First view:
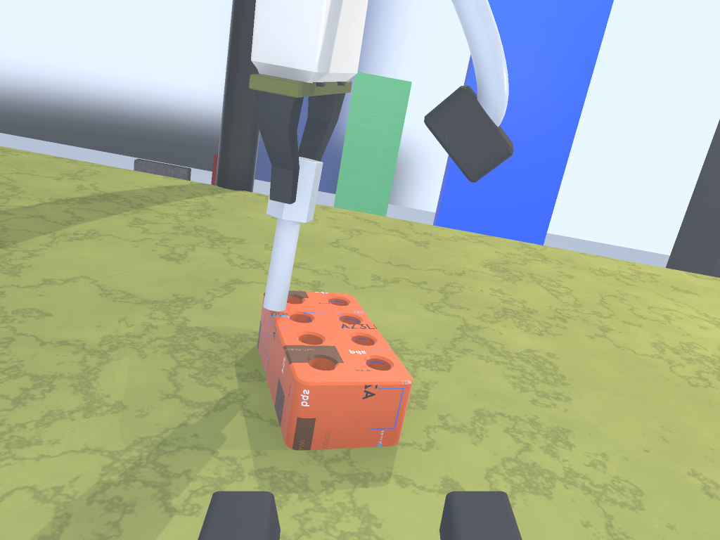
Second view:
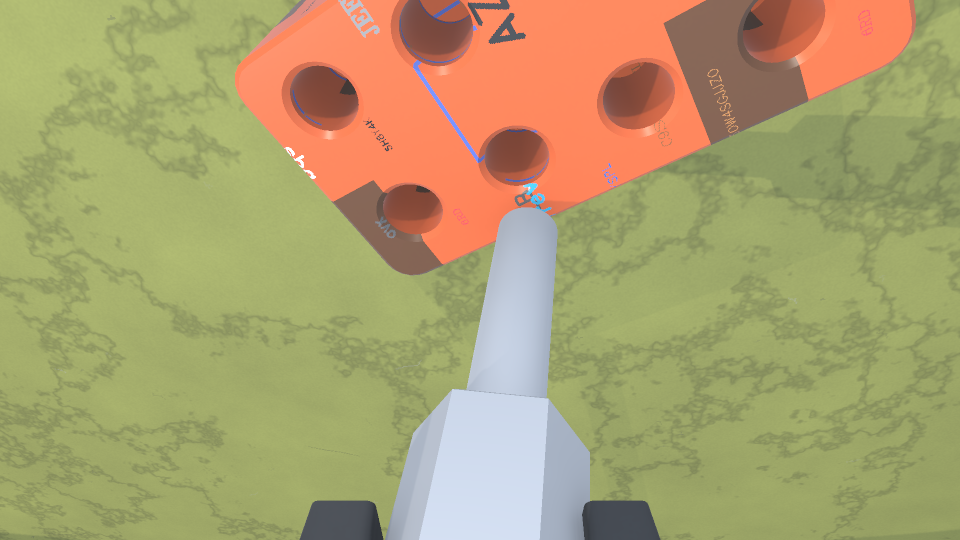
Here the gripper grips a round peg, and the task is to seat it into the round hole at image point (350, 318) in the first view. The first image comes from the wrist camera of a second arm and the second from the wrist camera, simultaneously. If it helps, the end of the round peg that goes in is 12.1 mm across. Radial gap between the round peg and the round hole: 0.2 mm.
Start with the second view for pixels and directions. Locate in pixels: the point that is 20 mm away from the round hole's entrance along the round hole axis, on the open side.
(420, 79)

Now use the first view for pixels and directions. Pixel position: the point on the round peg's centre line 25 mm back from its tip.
(281, 263)

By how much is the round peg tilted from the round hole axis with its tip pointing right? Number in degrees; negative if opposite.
-1.5

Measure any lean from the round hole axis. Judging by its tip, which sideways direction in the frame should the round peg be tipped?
Right

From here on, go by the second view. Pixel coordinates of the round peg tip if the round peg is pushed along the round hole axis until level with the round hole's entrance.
(527, 224)

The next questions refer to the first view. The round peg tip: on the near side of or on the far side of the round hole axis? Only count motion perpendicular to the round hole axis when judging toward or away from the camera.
Near side

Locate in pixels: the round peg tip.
(274, 307)

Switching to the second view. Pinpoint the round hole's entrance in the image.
(435, 31)

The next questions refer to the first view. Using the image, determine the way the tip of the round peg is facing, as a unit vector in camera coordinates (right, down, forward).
[-0.19, 0.95, 0.23]

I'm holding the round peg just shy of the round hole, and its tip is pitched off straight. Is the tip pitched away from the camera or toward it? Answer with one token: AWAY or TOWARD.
TOWARD

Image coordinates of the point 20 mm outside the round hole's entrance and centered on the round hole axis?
(356, 285)

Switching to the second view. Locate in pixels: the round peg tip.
(527, 231)

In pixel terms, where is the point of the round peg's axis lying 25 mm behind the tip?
(516, 316)

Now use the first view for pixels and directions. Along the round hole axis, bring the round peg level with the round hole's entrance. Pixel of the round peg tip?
(273, 312)
